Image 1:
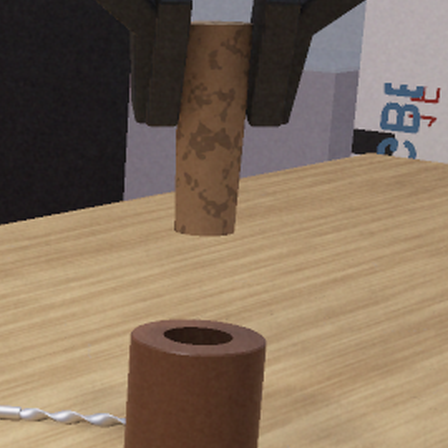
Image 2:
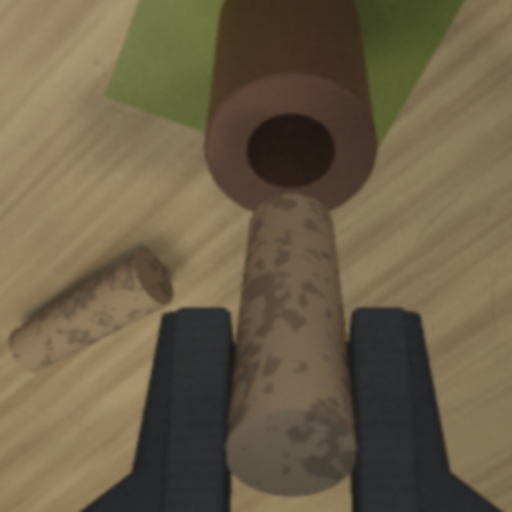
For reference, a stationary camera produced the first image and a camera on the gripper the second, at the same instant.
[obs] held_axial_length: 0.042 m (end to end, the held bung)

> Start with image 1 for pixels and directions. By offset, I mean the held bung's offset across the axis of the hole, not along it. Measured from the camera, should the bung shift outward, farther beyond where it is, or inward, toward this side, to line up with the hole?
Inward
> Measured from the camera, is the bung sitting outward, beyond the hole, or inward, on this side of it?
Outward
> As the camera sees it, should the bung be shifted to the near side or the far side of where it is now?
the near side
